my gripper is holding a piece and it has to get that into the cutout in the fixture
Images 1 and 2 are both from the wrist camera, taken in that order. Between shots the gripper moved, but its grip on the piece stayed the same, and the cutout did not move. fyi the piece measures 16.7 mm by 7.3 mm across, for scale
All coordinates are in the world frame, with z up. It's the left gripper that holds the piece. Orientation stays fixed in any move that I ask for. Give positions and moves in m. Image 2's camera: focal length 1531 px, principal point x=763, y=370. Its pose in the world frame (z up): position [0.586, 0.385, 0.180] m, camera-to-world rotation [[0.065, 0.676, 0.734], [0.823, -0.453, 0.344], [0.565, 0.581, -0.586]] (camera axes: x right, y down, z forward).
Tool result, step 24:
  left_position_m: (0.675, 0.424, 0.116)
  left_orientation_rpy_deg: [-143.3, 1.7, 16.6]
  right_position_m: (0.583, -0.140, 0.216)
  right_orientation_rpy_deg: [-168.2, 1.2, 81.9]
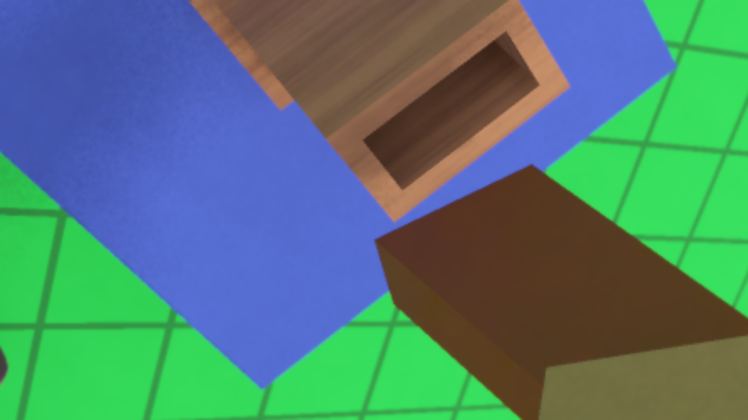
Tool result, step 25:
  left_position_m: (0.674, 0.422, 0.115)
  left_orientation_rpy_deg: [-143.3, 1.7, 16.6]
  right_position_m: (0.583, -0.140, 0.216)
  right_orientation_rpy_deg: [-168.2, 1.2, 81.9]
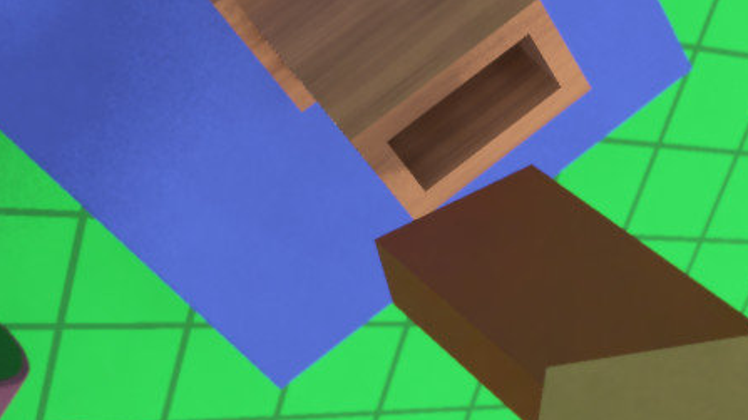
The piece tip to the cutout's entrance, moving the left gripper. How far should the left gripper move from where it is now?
(-0.002, 0.008, -0.012)
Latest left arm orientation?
[-143.3, 1.7, 16.6]
